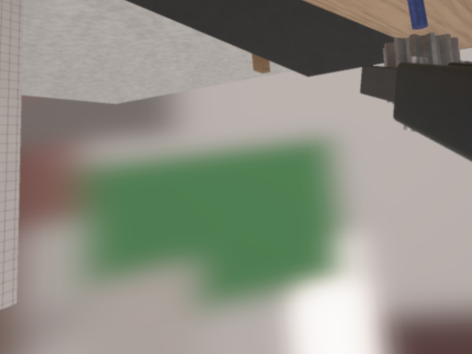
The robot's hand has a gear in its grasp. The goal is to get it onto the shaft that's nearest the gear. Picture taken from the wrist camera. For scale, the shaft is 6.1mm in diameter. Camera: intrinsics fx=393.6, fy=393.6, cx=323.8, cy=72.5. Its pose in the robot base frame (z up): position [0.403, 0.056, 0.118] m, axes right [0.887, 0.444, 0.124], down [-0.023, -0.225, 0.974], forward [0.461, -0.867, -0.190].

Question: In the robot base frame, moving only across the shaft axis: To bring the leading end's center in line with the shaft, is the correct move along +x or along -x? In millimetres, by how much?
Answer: 1.9 mm -x
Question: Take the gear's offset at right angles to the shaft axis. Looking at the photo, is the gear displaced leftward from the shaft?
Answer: Yes
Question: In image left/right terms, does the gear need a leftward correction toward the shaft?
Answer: No
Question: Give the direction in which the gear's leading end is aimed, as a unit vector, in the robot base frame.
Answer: [0.10, 0.00, -1.00]
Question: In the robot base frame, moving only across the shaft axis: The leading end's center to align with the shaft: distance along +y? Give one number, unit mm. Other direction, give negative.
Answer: +3.9
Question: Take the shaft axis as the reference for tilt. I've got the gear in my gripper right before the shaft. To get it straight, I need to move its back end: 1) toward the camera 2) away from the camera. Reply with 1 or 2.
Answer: 2
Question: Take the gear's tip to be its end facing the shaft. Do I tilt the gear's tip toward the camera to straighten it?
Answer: Yes.
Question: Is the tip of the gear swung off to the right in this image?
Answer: Yes.
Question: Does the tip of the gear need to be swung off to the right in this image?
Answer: No.
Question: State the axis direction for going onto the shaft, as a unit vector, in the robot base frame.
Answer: [0.00, 0.00, -1.00]
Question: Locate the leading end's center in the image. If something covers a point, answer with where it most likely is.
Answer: (419, 44)
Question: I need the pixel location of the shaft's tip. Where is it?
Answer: (420, 27)
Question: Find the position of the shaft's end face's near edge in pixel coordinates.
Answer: (419, 25)
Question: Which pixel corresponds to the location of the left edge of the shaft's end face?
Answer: (412, 28)
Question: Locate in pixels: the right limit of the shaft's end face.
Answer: (428, 25)
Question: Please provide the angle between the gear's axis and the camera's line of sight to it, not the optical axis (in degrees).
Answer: 74
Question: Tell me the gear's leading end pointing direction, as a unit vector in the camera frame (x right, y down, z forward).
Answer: [-0.03, -0.97, 0.23]
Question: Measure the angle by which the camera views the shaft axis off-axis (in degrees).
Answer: 75
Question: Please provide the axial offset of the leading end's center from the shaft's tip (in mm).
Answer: 5.8
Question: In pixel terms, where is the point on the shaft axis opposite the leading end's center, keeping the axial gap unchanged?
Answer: (422, 41)
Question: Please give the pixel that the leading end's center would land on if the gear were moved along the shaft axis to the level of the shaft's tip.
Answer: (417, 30)
